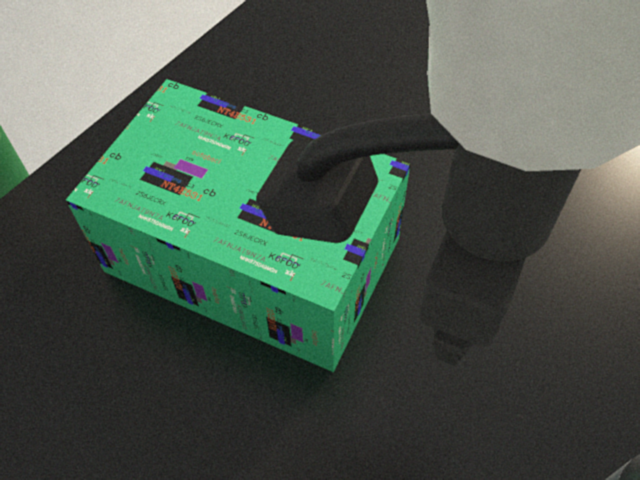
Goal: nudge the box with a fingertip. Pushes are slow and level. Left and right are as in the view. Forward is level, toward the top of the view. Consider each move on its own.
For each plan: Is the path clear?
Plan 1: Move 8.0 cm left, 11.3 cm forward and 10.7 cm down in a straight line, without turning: No
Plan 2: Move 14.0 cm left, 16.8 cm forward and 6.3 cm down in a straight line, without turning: No
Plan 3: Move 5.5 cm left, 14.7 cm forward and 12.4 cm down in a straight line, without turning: No
